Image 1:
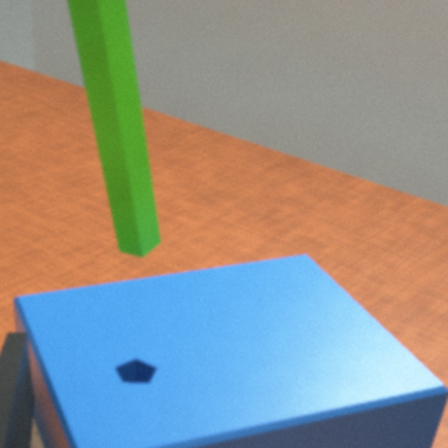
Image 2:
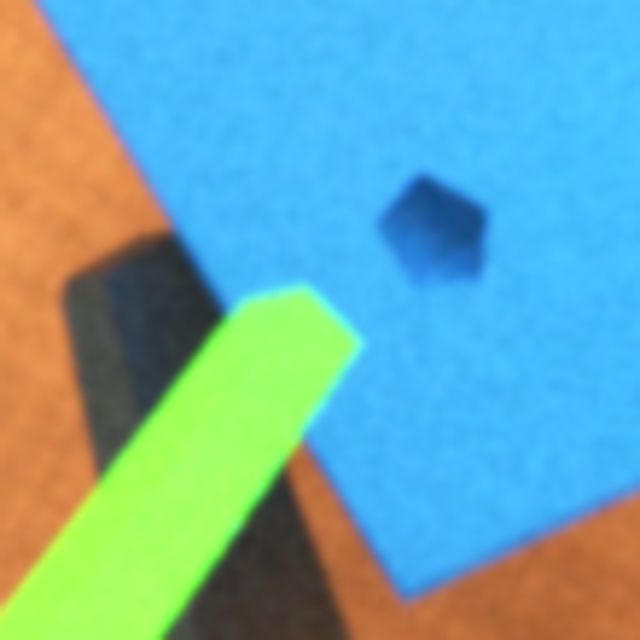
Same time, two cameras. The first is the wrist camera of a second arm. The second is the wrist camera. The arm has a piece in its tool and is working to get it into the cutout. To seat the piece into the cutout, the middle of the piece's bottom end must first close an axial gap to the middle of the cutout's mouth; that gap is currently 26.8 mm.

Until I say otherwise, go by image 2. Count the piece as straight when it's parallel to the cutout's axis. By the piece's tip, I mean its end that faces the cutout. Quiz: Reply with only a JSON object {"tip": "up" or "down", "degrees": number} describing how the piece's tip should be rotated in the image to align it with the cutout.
{"tip": "down", "degrees": 17}

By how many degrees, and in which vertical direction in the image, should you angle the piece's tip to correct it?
17° down

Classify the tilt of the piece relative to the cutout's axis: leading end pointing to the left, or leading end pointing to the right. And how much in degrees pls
Right, 6°

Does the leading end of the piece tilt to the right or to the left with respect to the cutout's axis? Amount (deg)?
Right, 6°

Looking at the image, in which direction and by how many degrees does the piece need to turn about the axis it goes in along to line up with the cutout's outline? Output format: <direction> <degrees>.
counterclockwise 28

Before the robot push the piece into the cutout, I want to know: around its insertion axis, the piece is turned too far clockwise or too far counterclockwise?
Too far clockwise

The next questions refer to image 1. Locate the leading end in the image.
(139, 242)

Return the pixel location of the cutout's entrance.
(136, 371)

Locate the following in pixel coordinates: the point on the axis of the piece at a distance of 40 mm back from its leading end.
(97, 10)

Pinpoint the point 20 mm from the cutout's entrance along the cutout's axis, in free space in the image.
(138, 278)

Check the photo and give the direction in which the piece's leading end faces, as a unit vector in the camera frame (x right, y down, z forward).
[0.11, 0.61, 0.78]

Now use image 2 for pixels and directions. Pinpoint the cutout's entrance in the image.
(435, 234)

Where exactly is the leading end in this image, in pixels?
(300, 337)

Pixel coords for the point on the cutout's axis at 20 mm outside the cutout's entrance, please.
(339, 310)

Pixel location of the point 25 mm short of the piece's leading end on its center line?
(115, 591)

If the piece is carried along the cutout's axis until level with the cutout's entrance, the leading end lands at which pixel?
(434, 232)

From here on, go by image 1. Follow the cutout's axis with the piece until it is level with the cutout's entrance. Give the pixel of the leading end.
(135, 371)
